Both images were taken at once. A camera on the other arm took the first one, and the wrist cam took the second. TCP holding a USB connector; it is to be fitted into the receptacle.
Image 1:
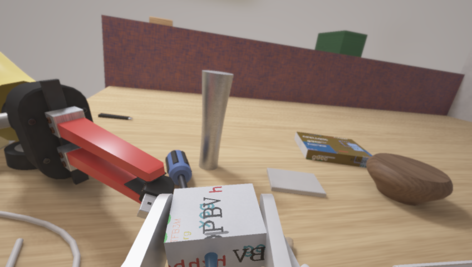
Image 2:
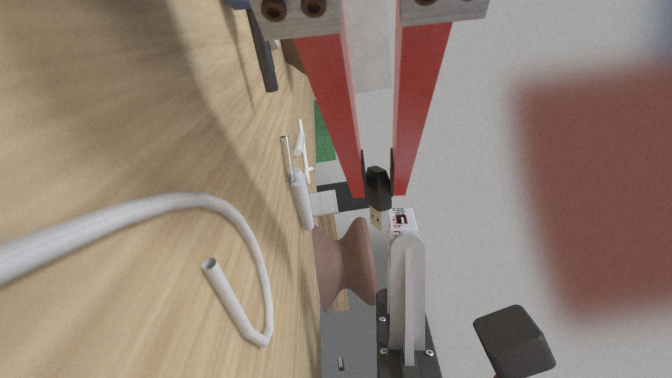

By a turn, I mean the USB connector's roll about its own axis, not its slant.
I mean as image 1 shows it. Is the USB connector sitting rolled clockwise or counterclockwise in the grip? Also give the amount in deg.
28° clockwise

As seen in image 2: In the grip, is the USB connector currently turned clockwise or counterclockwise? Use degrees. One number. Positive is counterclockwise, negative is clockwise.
+28

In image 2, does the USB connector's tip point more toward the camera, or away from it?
away
